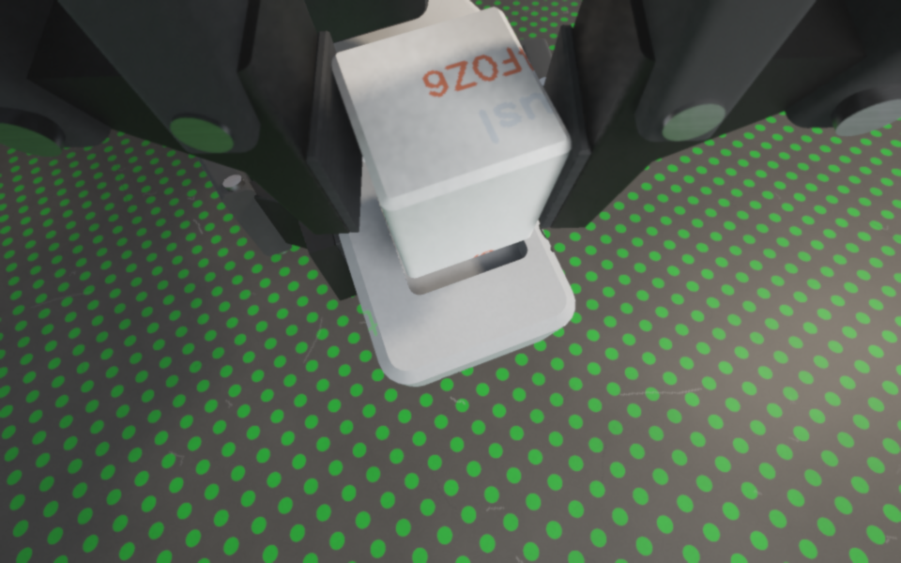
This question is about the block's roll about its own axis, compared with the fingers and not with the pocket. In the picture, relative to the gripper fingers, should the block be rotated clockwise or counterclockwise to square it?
It should be rotated clockwise.
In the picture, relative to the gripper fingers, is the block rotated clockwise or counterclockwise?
It's rotated counterclockwise.
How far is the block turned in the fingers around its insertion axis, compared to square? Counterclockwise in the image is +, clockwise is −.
19°
